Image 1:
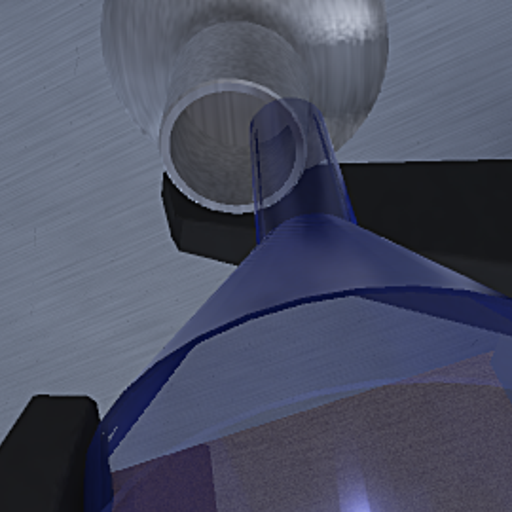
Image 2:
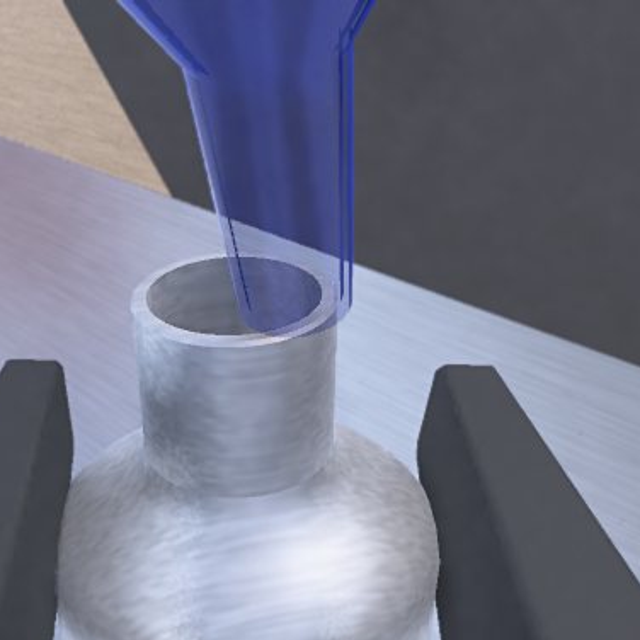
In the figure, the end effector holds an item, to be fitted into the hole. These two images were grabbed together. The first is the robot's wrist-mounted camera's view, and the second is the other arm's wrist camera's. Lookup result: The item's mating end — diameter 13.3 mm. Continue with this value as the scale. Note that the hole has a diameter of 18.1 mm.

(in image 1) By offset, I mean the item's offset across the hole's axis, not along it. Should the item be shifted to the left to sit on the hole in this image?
Yes
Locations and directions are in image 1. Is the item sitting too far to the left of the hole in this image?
No
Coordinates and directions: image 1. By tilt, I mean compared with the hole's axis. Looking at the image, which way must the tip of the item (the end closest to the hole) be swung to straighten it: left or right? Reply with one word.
right
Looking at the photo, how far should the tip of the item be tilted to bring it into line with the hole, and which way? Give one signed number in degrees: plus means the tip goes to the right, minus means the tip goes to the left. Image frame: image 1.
9°
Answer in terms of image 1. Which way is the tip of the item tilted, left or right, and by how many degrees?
Left, 9 degrees
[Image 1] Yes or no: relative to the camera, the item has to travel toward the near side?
No
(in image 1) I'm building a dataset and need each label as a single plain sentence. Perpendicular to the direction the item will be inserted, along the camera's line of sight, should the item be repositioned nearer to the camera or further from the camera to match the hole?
It should be repositioned further from the camera.
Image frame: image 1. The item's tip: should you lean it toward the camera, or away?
away
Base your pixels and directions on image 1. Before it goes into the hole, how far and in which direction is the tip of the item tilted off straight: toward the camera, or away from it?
7° toward the camera
